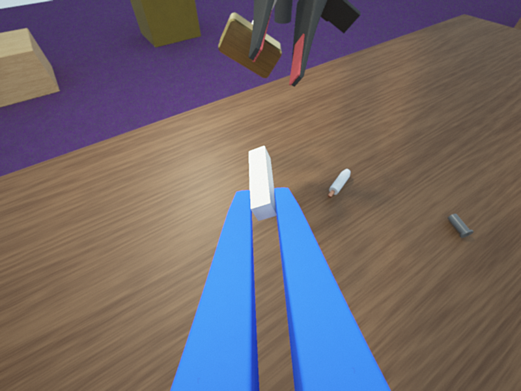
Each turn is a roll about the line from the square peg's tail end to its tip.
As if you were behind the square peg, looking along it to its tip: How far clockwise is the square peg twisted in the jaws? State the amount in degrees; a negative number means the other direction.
-19
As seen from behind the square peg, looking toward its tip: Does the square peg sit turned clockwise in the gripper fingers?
no
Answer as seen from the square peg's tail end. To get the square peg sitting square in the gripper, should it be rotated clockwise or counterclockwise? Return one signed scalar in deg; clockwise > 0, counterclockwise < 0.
19
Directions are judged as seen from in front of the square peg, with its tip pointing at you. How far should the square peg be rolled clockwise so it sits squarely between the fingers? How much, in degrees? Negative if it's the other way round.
-19
